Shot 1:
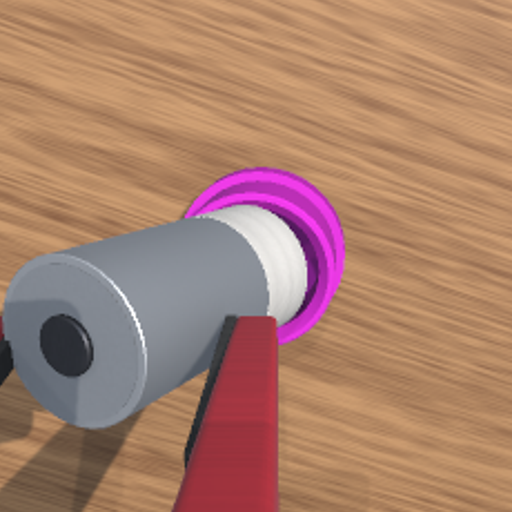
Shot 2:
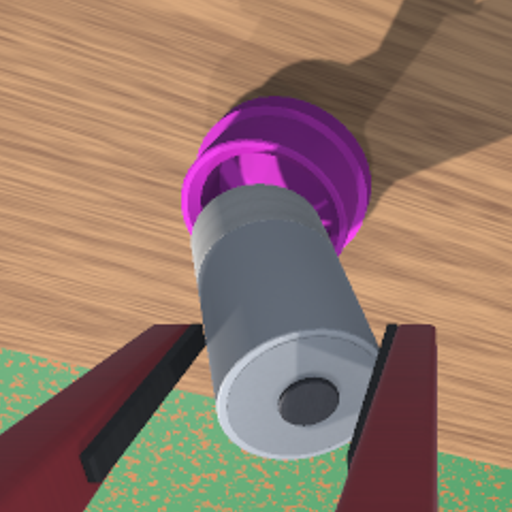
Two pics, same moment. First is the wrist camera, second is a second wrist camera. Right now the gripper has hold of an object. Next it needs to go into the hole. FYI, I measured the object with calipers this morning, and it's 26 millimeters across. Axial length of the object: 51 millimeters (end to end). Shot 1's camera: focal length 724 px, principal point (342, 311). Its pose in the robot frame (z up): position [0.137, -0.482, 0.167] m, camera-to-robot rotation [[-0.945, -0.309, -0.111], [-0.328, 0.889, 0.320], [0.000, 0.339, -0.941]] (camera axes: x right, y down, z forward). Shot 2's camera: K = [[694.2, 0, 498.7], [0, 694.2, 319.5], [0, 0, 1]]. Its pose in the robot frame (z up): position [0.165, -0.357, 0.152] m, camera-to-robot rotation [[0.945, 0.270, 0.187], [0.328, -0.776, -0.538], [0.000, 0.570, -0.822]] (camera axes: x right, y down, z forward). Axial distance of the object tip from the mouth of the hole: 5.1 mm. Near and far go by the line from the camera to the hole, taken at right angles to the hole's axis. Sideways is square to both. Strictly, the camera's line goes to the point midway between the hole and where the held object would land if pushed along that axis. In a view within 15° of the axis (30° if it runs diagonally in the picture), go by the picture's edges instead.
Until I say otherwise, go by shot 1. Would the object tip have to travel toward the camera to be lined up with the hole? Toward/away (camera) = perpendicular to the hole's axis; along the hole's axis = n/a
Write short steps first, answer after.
Shot 1: leading end at (250, 269), hole at (254, 274)
Shot 2: leading end at (260, 241), hole at (264, 219)
Let g be the gap along the axis, d the offset away from shot 1's camera, and s the offset to the right in shot 1
s ≈ -1.1 mm
In shot 1 it looks -0.7 mm out along the axis: 0.31 g + 0.95 d + 0.01 s = -0.7
In shot 2 it looks 4.4 mm out along the axis: 0.53 g - 0.83 d + 0.2 s = 4.4
Solving: g = 5.0 mm, d = -2.4 mm
=> No
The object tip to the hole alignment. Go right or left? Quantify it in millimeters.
Right, 1.1 mm
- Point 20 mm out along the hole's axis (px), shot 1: (241, 305)
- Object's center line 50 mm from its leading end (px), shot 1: (69, 344)
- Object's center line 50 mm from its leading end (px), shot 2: (308, 399)
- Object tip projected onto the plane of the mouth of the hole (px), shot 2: (266, 230)
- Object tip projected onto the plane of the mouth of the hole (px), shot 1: (253, 262)
